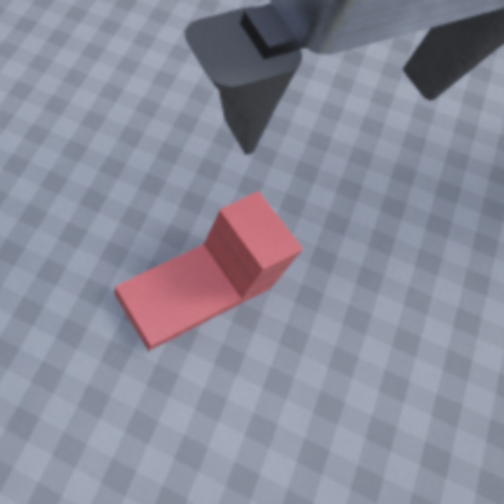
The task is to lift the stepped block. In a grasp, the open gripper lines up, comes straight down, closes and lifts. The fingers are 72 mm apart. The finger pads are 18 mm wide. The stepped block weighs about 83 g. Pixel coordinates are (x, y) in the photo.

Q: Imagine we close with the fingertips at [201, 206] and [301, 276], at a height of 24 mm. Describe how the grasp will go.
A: It's held firmly, and lifts cleanly.
